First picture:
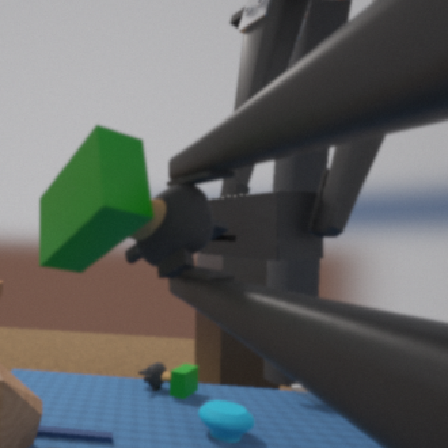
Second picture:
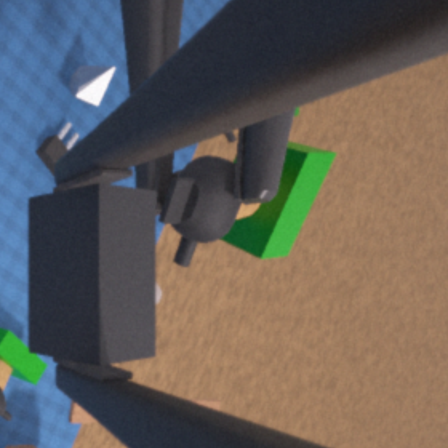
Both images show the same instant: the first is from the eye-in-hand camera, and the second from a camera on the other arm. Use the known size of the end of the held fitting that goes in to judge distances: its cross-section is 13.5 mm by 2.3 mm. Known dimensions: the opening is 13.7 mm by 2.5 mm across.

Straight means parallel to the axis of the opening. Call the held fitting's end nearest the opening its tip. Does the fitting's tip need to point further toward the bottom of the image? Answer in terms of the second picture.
No
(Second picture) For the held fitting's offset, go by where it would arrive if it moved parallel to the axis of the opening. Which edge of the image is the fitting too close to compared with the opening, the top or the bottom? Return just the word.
top
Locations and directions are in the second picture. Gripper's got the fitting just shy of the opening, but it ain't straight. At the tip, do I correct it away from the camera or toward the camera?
Toward
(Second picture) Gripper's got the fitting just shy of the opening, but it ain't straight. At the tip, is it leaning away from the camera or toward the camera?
Away
